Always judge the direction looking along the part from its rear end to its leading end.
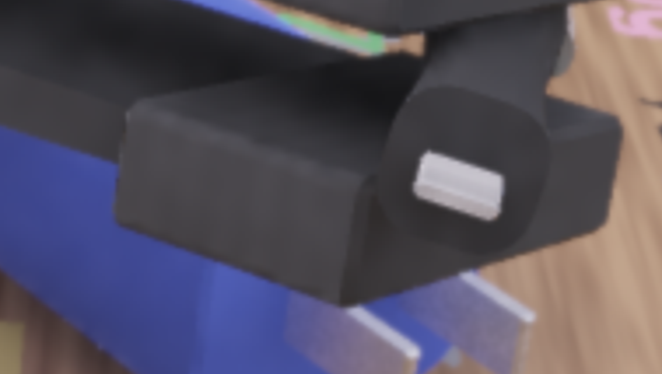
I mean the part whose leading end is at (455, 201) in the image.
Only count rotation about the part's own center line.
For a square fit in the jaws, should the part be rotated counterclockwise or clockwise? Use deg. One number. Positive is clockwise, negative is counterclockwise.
+9
